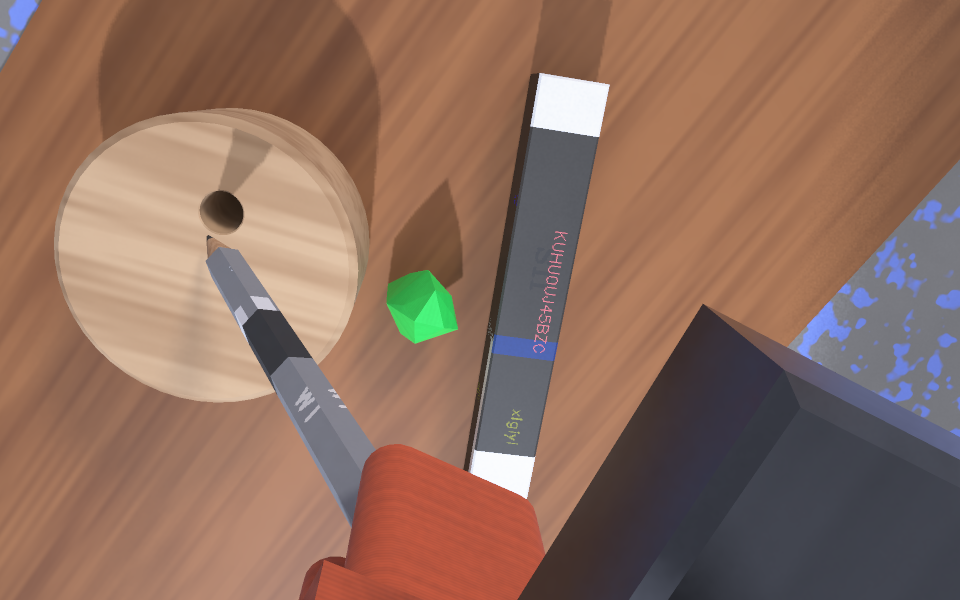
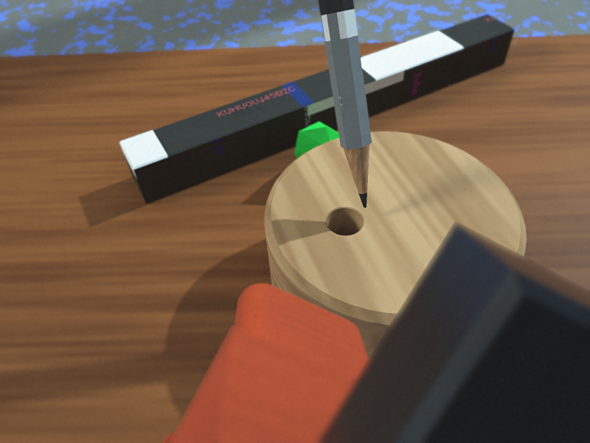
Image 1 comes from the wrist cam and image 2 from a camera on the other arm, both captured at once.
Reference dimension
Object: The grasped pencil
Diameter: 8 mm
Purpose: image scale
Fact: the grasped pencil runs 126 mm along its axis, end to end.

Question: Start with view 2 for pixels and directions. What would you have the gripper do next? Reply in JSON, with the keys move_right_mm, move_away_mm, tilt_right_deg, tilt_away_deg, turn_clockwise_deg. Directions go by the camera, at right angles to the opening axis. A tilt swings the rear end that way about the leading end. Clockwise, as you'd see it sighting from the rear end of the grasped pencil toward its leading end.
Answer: {"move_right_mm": -5.1, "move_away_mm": -1.9, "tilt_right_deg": 12, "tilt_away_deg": -26, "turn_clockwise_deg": 0}
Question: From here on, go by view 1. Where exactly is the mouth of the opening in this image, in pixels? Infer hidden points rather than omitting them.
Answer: (221, 212)
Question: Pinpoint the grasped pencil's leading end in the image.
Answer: (208, 236)
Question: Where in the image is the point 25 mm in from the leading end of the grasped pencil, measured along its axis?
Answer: (233, 277)
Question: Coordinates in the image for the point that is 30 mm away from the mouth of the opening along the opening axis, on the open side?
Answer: (177, 238)
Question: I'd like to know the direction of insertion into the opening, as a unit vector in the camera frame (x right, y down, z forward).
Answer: [-0.05, -0.29, 0.96]
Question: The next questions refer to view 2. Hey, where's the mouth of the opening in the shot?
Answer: (344, 220)
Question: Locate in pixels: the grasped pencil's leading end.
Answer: (365, 207)
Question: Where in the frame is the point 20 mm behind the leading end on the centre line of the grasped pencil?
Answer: (354, 134)
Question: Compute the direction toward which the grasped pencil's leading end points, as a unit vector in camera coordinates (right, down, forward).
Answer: [0.18, 0.92, 0.36]
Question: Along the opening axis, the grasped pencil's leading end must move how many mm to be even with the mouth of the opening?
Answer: 3.9 mm
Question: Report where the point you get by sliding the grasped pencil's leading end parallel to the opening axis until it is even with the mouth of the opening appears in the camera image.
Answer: (364, 217)
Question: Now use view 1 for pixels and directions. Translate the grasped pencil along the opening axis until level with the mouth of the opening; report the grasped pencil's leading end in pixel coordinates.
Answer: (213, 233)
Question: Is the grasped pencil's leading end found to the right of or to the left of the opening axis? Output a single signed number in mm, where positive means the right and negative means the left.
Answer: -2.3
